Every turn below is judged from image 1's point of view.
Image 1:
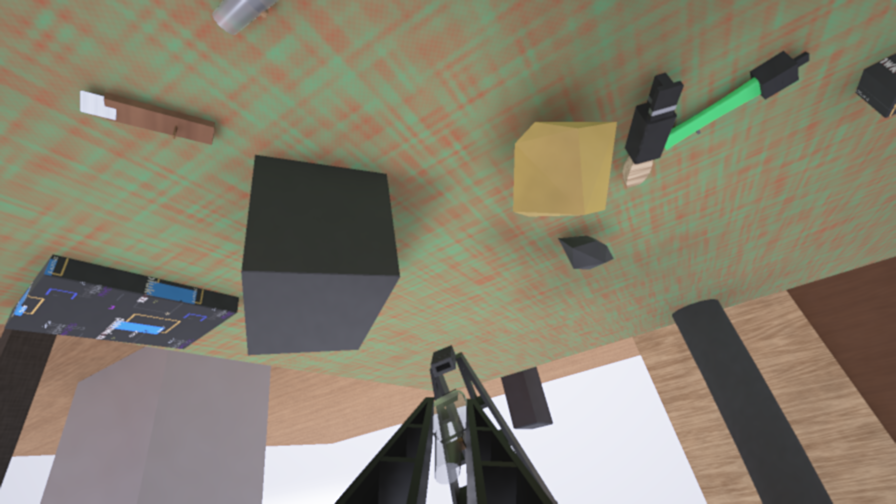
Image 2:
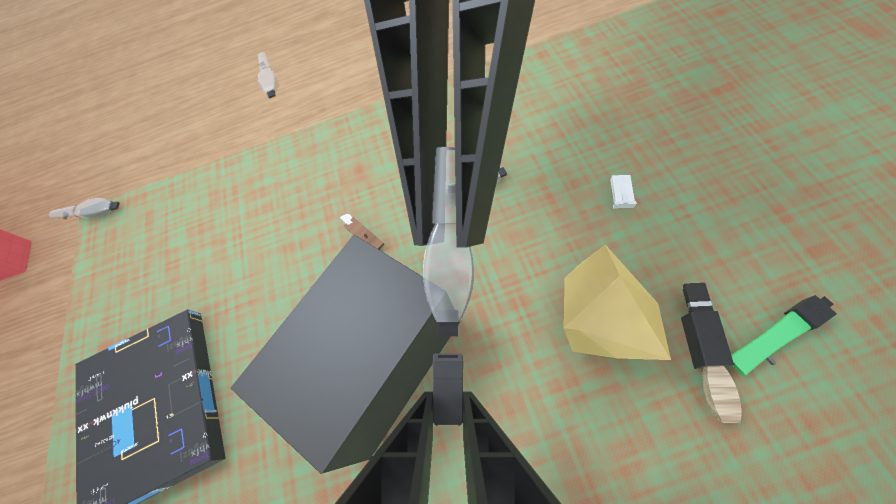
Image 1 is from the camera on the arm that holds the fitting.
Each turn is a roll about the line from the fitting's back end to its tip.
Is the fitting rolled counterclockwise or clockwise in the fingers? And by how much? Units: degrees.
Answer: 29° counterclockwise
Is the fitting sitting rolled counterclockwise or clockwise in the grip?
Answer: counterclockwise
